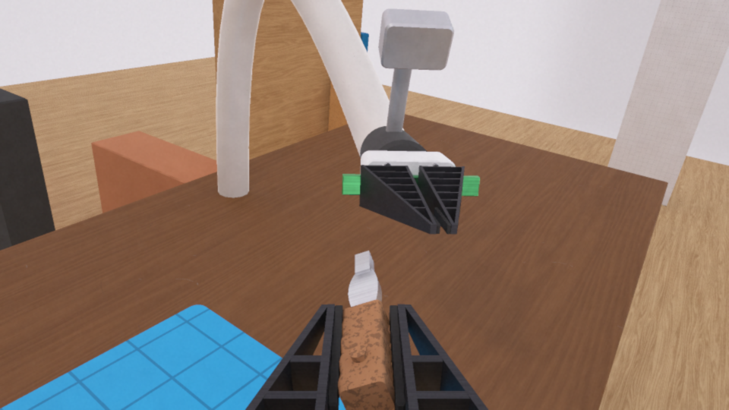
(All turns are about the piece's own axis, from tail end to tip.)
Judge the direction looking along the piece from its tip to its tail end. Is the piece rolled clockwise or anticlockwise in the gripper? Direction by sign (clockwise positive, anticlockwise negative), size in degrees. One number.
+19

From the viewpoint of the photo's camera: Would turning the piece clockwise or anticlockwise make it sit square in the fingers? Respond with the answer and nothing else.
Clockwise

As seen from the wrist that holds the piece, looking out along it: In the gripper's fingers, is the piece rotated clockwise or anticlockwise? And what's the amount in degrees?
Anticlockwise, 19 degrees

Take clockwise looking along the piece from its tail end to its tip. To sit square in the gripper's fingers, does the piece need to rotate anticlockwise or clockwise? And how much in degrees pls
Clockwise, 19 degrees
